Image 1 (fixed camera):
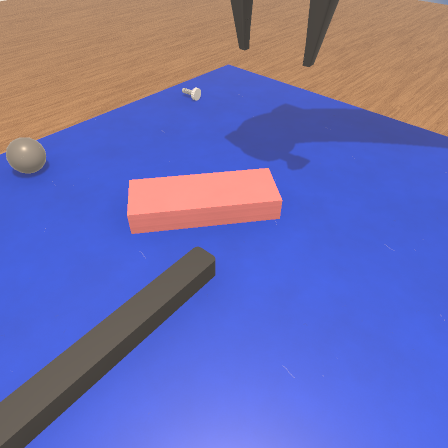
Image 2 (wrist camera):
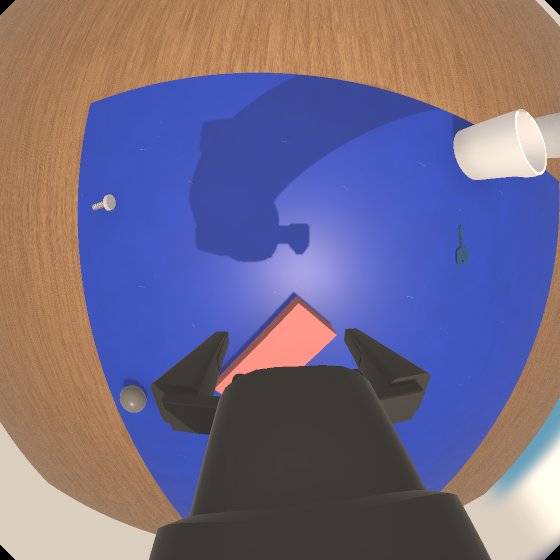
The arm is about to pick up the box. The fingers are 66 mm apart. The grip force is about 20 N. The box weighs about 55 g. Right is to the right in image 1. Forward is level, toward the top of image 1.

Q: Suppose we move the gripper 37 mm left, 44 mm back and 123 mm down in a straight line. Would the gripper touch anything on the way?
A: Yes
